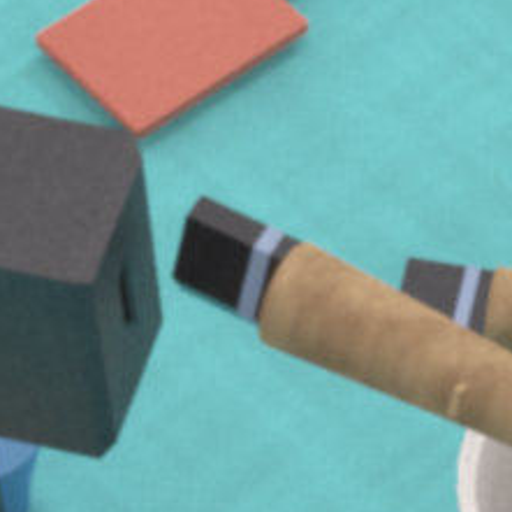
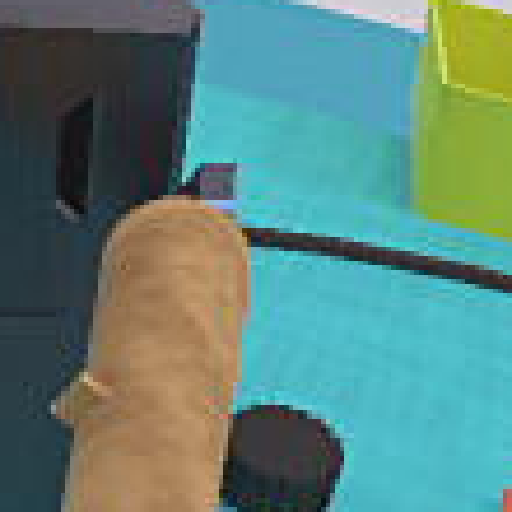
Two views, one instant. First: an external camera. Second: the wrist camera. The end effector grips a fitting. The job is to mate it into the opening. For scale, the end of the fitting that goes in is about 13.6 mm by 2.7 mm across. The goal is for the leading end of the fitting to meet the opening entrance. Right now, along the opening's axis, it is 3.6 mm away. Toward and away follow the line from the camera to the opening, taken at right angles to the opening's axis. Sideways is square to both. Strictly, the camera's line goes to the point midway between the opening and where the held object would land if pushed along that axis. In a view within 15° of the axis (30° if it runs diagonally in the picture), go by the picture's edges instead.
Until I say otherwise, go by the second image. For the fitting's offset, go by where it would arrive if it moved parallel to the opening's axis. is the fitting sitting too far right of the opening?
yes
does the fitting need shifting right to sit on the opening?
no
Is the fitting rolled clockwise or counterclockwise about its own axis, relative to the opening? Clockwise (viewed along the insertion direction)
clockwise
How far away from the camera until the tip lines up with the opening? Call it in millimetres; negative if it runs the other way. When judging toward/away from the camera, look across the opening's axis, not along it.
-7.3
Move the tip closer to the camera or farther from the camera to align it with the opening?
closer
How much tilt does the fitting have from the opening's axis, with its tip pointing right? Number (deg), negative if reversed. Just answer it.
14.1
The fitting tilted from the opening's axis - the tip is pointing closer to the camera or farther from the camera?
farther
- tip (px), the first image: (183, 244)
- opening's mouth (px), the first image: (127, 295)
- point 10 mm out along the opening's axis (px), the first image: (203, 312)
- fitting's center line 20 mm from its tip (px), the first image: (316, 307)
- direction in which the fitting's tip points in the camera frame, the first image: [-0.86, -0.43, 0.27]
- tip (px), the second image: (185, 199)
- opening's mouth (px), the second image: (75, 161)
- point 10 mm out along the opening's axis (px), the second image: (90, 202)
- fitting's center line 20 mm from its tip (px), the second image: (173, 289)
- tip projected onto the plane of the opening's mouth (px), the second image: (177, 184)
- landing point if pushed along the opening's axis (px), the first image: (156, 238)
